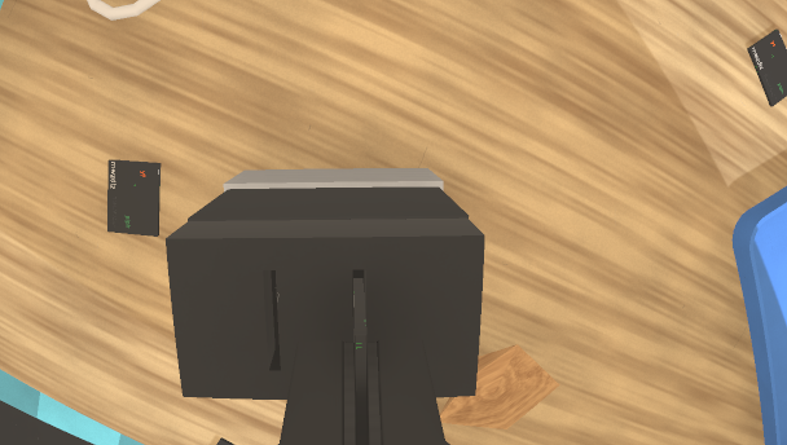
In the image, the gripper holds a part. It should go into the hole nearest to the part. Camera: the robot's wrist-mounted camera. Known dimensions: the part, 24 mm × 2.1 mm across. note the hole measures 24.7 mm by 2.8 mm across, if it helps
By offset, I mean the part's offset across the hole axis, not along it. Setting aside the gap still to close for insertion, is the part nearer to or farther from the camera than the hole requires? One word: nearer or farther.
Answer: farther
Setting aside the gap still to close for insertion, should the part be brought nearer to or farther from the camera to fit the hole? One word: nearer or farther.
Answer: nearer
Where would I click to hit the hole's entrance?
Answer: (359, 321)
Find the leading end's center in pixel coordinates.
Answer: (358, 328)
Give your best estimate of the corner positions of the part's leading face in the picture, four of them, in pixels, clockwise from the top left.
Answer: (353, 277), (362, 277), (363, 376), (354, 376)
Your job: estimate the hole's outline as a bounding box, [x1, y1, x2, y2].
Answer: [352, 269, 365, 370]
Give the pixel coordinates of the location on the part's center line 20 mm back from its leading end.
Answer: (360, 367)
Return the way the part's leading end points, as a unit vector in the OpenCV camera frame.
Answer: [-0.01, -0.19, 0.98]
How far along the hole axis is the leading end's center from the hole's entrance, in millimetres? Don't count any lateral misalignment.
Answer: 1.9 mm
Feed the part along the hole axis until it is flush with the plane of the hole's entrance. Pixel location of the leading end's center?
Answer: (358, 325)
